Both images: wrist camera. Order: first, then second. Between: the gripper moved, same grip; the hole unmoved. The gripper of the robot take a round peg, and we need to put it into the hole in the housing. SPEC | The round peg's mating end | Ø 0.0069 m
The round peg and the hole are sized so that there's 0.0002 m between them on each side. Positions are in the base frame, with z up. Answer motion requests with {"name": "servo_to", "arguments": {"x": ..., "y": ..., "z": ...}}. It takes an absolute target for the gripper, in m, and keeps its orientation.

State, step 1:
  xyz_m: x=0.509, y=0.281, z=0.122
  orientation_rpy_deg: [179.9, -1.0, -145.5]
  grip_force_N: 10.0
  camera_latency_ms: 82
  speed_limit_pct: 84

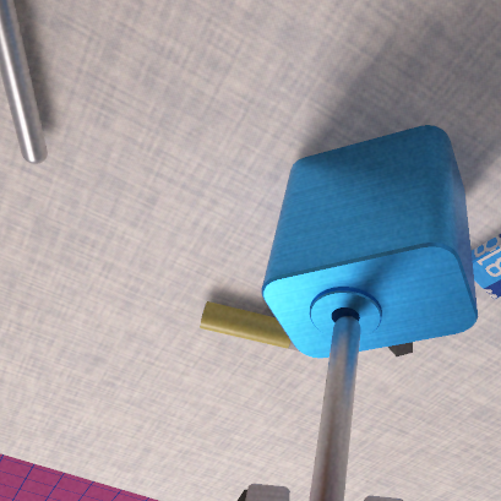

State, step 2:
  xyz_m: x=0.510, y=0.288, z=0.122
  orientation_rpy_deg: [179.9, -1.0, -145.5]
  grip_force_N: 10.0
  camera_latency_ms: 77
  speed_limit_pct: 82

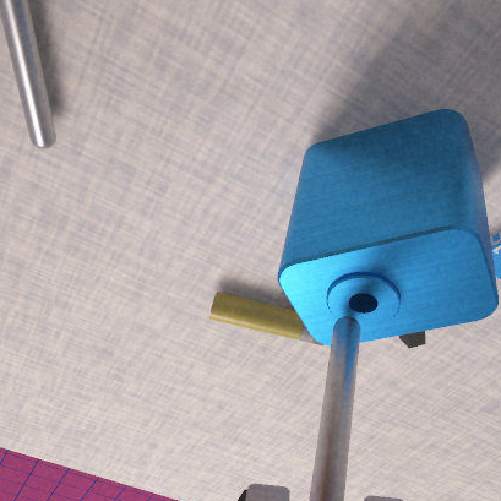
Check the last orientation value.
[179.9, -1.0, -145.5]
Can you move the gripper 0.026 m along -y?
{"name": "servo_to", "arguments": {"x": 0.510, "y": 0.262, "z": 0.122}}
